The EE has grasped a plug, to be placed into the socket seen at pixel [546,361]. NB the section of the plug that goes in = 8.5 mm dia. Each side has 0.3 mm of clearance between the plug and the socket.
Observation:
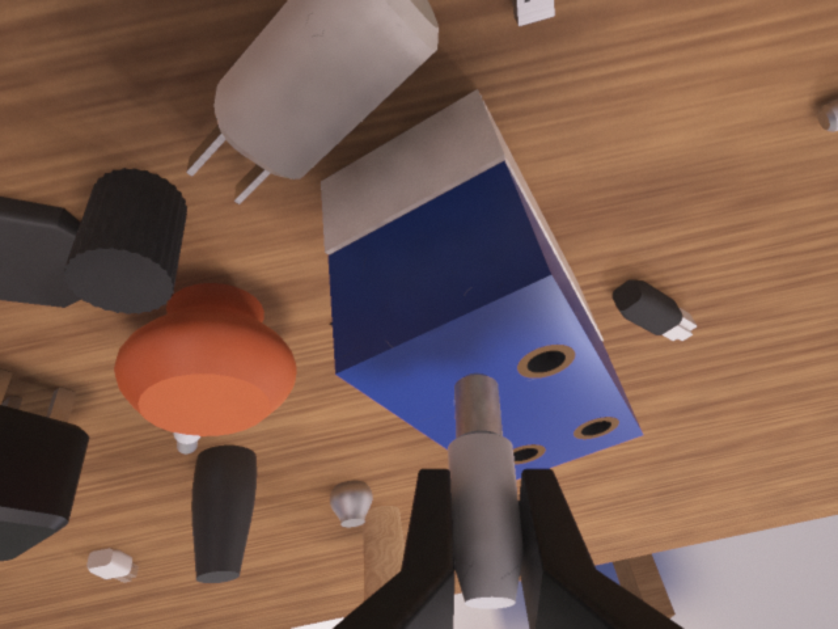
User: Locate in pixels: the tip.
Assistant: (475, 381)

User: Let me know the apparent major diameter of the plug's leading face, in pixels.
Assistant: 30 px

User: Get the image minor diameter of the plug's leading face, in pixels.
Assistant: 16 px

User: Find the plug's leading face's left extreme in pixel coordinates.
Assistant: (461, 383)

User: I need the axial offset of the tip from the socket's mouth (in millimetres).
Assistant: 9.5 mm

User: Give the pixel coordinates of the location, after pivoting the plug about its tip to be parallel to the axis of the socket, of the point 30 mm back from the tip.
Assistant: (515, 540)

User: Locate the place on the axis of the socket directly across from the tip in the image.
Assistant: (559, 398)

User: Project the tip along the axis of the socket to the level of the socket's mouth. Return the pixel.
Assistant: (465, 342)

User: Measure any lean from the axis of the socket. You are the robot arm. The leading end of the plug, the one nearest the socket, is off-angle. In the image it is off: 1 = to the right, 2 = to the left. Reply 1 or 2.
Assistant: 1

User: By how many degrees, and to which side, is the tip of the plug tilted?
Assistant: 9° to the right

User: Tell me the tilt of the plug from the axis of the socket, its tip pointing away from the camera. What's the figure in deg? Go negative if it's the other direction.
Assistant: 4

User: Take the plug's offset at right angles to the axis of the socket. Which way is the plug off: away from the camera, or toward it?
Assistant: toward

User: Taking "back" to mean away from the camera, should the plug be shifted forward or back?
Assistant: back

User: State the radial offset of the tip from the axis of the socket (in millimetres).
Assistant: 22.7 mm
